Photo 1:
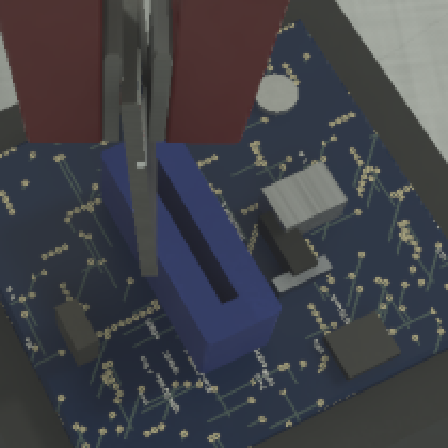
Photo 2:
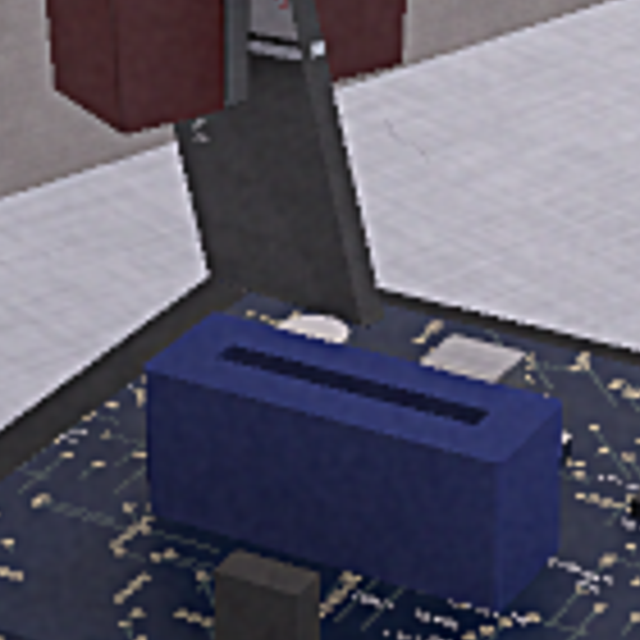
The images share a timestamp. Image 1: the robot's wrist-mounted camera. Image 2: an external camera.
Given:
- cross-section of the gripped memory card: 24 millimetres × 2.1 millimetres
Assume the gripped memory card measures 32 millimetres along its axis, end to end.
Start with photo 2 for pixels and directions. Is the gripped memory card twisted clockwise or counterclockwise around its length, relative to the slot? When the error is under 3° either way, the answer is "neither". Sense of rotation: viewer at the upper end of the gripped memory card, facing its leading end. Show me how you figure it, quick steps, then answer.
Across its leading end, its midline runs from (282, 303) to (304, 294)
Matched to the slot, that would run from (287, 304) to (300, 294)
So it's rolled about 27° clockwise
Answer: clockwise
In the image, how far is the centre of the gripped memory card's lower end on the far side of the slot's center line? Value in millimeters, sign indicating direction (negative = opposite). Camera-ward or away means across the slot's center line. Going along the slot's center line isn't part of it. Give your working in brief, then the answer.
Photo 2: leading end at (293, 299), slot at (350, 384)
Photo 1: leading end at (149, 204), slot at (188, 229)
Let g be the gap along the axis, d the offset away from photo 2's camera, and s the offset to the right in photo 2
s ≈ -4.6 mm
In photo 2 it looks 6.8 mm out along the axis: 0.88 g + 0.47 d = 6.8
In photo 1 it looks 2.5 mm out along the axis: 0.42 g + 0.83 d - 0.36 s = 2.5
Solving: g = 9.8 mm, d = -4.0 mm
Answer: -4.0
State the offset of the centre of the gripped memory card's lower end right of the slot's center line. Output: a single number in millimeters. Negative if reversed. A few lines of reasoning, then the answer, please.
Leading end at (293, 299), slot at (350, 384)
Gap along the axis ≈ 9.9 mm
Pushed straight in, it lands at (295, 408)
Its miss has a component of 55.9 px left
Scale that way ≈ 12.18 px/mm
Offset = 55.9 / 12.18 = 4.6 mm
Answer: -4.6
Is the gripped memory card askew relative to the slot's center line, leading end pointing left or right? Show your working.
Leading end at (293, 299)
10 mm back along its center line: (266, 182)
If it were straight, that would be at (292, 185)
The difference has a component of 25.7 px left
At about 12.63 px/mm, that's 25.7 / 12.63 = 2.0 mm
Its upper end leans asin(2.0 / 10) = 12° that way, so its leading end points right
Answer: right
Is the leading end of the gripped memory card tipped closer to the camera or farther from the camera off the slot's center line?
closer
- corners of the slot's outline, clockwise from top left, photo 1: (141, 165), (157, 157), (238, 296), (221, 304)
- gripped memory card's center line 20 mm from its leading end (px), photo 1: (138, 101)
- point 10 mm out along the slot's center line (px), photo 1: (193, 198)
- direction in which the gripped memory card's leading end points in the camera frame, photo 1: [0.12, 0.55, 0.83]
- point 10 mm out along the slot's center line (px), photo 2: (350, 275)
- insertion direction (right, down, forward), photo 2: [0.00, 0.93, 0.37]
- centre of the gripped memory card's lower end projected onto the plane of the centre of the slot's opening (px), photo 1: (146, 235)
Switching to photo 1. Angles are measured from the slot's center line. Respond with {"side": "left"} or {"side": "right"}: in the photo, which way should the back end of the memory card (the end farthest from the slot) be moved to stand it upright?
{"side": "right"}
